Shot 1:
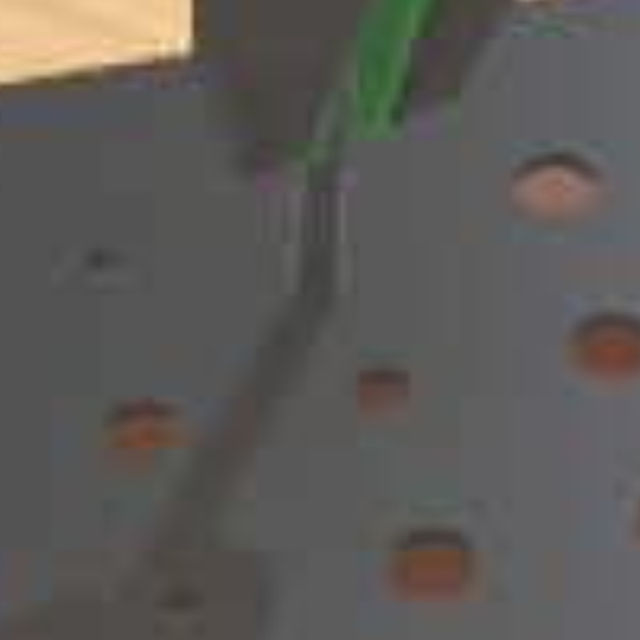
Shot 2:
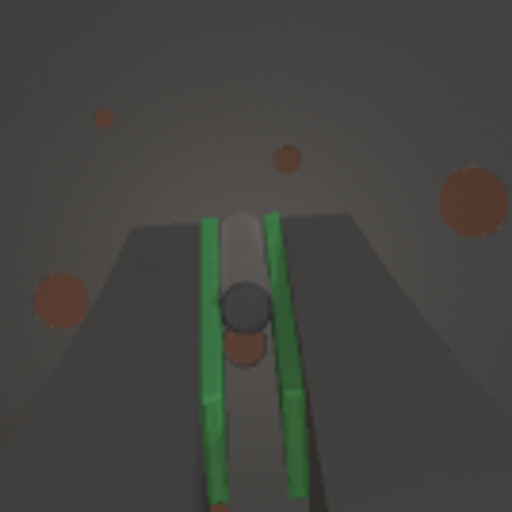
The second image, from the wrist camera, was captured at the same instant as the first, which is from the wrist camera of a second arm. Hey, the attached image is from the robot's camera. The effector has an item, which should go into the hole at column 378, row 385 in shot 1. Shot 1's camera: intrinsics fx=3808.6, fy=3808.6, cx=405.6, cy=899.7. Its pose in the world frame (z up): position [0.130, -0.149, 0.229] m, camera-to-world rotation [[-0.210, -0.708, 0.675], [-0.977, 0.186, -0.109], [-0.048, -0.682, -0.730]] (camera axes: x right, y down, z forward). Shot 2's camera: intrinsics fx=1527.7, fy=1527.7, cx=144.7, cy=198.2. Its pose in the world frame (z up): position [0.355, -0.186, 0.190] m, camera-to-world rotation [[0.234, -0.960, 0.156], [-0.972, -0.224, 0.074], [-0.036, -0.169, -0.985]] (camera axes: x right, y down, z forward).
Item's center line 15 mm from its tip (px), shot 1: [322, 176]
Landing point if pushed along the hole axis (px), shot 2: [240, 231]
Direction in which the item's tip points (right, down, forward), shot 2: [0.05, -0.11, 0.99]

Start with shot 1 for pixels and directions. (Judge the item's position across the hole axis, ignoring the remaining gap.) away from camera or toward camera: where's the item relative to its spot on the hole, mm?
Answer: away from camera, 10.5 mm

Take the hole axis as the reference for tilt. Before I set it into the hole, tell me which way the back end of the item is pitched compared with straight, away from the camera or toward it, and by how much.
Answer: Toward the camera by 8°
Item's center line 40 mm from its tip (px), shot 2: [245, 301]
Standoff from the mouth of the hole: 0.4 mm
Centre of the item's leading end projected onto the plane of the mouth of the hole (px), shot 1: [315, 296]
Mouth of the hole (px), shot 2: [244, 344]
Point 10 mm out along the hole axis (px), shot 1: [375, 297]
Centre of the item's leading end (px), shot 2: [240, 231]
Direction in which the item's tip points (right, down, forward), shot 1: [-0.06, 0.47, 0.88]
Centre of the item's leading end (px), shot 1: [315, 292]

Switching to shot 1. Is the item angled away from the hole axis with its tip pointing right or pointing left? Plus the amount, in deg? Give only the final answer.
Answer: Left, 4°
